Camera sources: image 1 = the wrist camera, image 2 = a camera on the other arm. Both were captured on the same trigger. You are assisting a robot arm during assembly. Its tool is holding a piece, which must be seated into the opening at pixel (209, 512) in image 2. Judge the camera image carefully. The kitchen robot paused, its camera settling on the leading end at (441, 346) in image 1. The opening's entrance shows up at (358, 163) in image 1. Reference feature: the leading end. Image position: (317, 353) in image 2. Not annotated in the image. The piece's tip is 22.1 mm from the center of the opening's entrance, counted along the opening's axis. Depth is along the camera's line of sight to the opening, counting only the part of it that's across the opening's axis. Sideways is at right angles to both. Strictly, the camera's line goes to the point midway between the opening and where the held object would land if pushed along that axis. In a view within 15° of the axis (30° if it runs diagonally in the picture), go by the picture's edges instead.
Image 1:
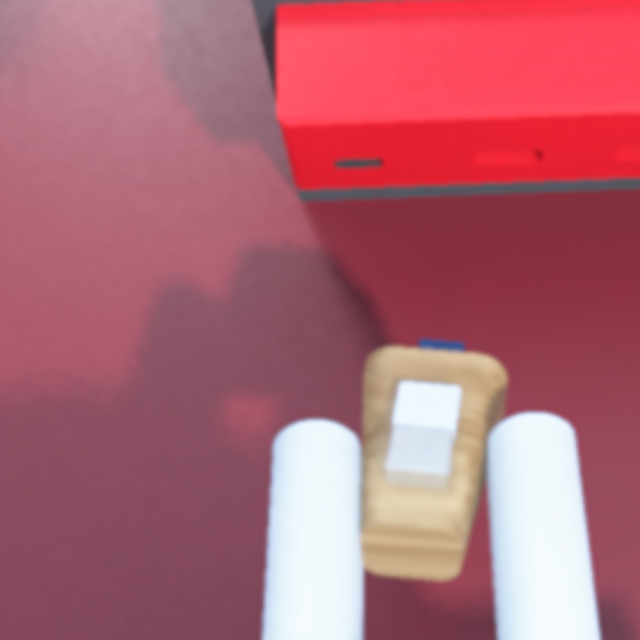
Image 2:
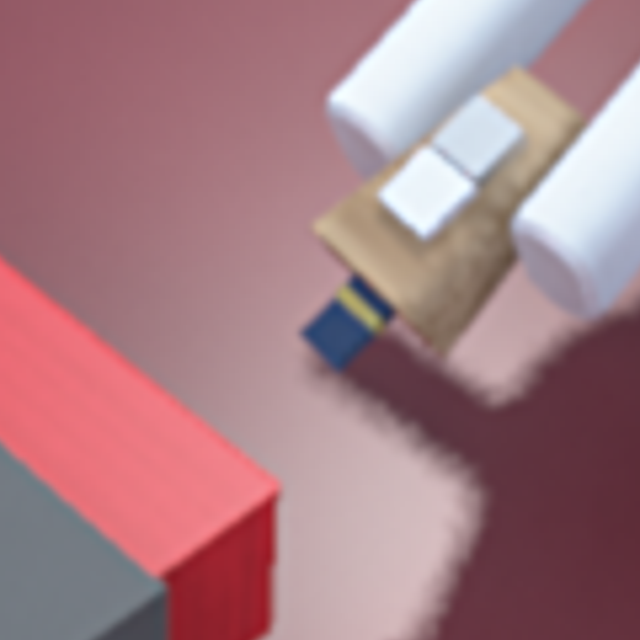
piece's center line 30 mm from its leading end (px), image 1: (412, 539)
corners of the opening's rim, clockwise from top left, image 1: (333, 159), (382, 158), (383, 167), (335, 168)
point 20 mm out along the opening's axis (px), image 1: (362, 323)
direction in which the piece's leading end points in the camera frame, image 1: [0.12, -0.71, 0.69]
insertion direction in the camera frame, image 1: [-0.03, -0.98, 0.22]
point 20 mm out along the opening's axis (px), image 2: (377, 390)
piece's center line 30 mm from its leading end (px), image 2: (544, 122)
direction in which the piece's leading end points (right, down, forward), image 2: [-0.71, 0.71, -0.03]
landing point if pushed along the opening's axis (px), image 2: (136, 479)
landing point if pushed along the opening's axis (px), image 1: (435, 173)
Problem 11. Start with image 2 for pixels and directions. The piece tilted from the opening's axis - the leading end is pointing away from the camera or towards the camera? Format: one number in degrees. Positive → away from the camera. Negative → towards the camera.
31
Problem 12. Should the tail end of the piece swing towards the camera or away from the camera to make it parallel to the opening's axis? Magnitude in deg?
away, 31 degrees
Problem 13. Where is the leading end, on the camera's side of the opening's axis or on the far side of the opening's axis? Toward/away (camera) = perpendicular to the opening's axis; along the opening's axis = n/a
far side
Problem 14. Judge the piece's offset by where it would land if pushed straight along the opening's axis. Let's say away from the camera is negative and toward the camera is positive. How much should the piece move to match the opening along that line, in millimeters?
+8.0 mm
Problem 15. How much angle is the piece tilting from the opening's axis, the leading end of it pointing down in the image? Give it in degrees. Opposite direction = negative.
10
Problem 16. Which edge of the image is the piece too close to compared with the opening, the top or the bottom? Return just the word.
top
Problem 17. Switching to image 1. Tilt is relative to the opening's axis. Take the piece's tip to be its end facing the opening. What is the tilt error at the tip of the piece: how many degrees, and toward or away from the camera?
32° away from the camera
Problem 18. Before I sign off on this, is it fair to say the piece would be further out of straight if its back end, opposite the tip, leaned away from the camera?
No
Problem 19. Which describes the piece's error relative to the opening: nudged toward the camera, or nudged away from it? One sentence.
It's nudged away from the camera.
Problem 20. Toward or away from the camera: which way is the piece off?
Away from the camera
